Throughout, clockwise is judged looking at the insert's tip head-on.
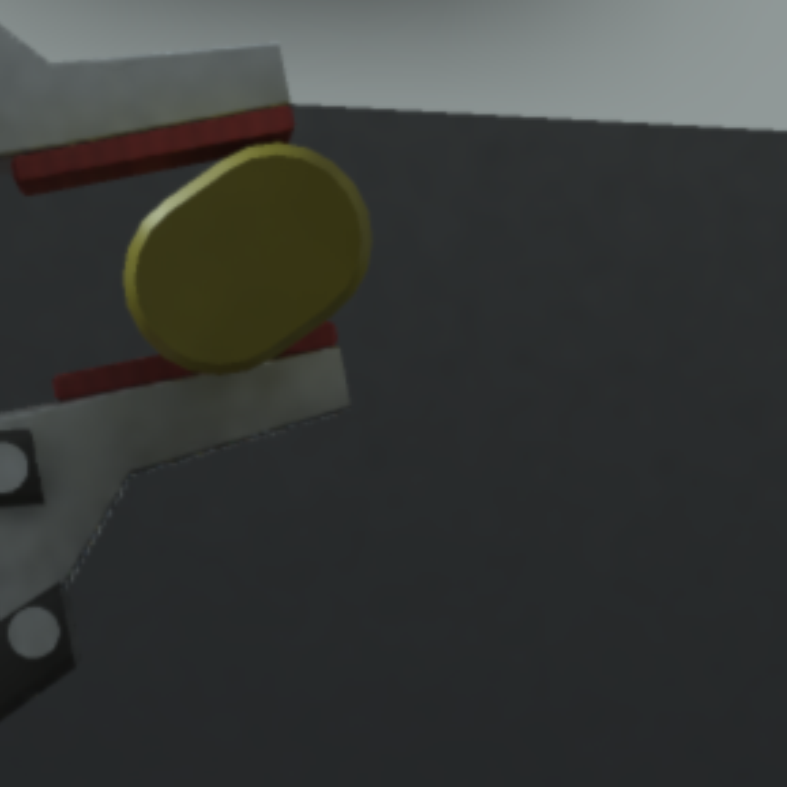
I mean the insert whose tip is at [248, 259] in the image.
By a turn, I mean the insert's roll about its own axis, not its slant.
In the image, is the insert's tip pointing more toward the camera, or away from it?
Toward

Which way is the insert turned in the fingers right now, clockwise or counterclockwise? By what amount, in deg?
Counterclockwise, 24°

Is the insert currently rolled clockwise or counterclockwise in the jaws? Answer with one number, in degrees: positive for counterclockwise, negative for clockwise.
24
